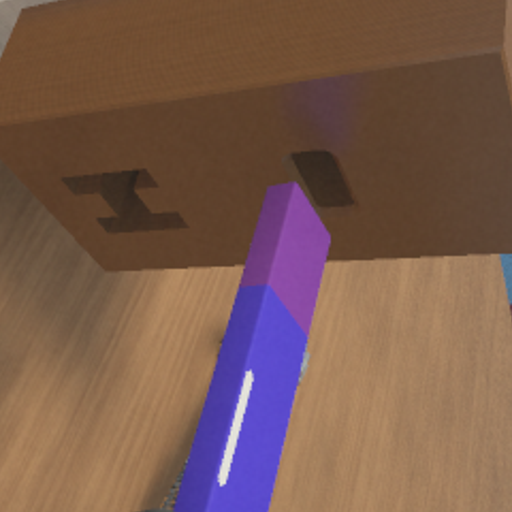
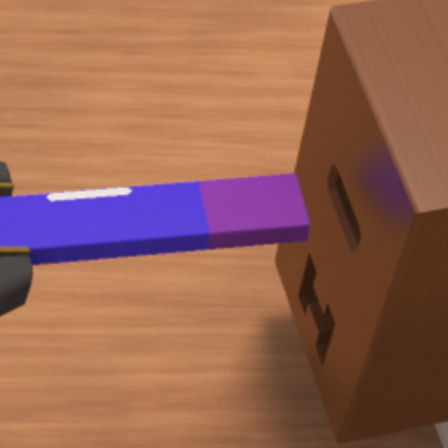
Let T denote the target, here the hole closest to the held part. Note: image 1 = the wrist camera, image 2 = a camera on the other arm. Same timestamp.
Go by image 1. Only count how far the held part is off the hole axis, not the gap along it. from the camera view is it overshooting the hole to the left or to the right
to the left

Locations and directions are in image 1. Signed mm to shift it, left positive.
-2.8 mm

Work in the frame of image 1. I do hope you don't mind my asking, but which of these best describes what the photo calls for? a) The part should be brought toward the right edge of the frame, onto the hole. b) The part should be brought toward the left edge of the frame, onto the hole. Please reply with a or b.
a

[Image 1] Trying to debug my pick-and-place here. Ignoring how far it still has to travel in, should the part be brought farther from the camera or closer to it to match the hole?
Farther

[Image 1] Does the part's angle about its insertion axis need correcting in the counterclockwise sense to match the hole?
No.

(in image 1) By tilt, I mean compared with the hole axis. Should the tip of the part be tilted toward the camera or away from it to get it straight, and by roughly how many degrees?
Toward the camera, 5°

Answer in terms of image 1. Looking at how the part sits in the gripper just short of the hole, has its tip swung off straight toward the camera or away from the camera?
Its tip has swung 5° away from the camera.

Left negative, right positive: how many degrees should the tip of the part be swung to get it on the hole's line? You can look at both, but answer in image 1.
-3°

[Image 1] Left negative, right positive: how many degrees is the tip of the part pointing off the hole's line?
3°

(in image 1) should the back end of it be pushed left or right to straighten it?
right
